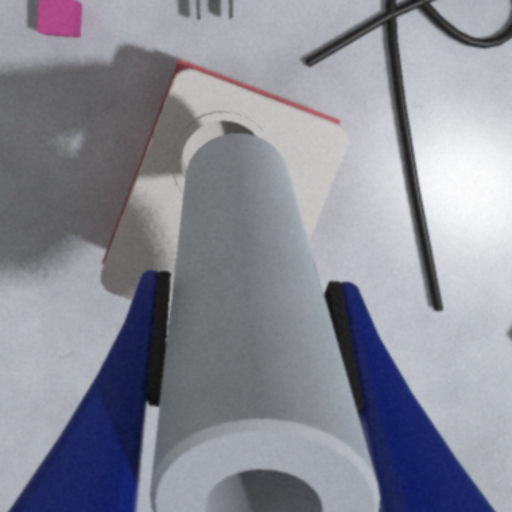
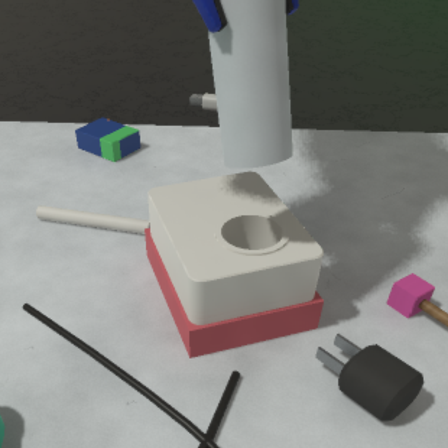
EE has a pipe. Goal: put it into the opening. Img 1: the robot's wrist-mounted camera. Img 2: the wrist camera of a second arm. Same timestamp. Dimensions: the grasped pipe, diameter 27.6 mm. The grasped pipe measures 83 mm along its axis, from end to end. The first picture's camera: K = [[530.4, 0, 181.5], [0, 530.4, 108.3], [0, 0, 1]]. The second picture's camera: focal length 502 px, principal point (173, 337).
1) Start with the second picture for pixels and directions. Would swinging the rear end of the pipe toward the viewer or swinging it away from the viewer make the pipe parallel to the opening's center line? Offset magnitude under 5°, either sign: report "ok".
Toward
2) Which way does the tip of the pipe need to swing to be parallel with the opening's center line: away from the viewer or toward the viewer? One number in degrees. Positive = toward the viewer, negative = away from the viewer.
-13
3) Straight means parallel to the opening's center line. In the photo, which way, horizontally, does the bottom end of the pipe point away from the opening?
Right
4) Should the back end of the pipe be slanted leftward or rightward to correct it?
It should be slanted rightward.
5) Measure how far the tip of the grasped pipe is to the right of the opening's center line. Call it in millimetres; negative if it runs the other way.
-0.3
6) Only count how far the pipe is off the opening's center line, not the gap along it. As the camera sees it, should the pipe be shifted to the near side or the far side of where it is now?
the far side
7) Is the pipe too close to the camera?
Yes.
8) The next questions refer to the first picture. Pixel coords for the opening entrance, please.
(223, 162)
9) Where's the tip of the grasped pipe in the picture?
(236, 181)
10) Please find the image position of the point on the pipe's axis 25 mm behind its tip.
(241, 234)
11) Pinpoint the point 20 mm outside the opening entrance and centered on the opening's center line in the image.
(226, 174)
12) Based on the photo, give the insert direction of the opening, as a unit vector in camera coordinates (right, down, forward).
[0.03, -0.07, 1.00]
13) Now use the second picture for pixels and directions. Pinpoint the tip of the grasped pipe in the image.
(258, 158)
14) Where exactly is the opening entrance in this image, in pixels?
(251, 231)
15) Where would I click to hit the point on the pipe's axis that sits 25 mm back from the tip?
(252, 91)
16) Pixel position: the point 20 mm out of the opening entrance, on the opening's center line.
(255, 192)
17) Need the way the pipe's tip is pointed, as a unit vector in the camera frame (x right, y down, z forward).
[0.17, 0.84, 0.51]
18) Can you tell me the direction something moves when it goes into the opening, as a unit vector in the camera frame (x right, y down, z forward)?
[0.03, 0.70, 0.71]
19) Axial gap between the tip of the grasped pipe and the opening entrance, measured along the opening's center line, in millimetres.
36.1 mm
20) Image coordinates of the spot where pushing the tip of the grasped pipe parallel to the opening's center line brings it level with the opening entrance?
(250, 234)
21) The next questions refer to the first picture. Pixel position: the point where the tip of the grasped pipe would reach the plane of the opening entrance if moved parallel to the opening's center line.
(228, 159)
